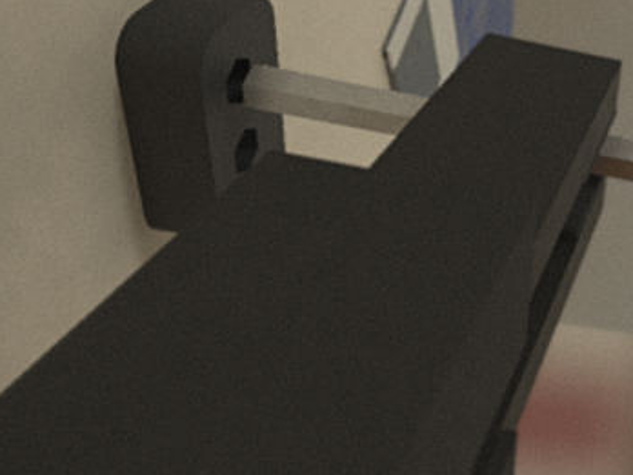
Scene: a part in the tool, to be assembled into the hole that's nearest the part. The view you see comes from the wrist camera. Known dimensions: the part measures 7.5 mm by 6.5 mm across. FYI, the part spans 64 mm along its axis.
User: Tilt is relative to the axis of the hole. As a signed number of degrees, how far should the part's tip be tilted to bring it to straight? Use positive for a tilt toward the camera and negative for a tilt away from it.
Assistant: +5°
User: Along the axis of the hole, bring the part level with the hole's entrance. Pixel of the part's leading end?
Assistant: [238, 82]
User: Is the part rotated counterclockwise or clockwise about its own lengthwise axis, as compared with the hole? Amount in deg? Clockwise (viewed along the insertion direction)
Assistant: 3° clockwise
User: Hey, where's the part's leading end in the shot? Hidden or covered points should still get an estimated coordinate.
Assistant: [253, 85]
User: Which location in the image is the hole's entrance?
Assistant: [239, 81]
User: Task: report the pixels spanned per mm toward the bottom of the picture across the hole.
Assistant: 6.7
